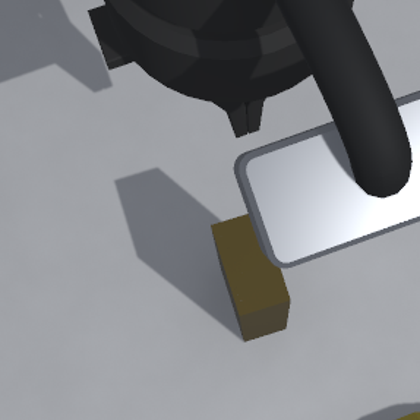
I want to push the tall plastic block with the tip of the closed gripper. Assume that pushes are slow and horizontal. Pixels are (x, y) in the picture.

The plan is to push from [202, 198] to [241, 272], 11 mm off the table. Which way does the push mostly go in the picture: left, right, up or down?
down

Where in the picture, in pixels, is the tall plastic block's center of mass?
[251, 282]

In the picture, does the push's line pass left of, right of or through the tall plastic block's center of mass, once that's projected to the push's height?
Through it

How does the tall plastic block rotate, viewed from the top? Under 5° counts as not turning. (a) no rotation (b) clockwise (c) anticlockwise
a
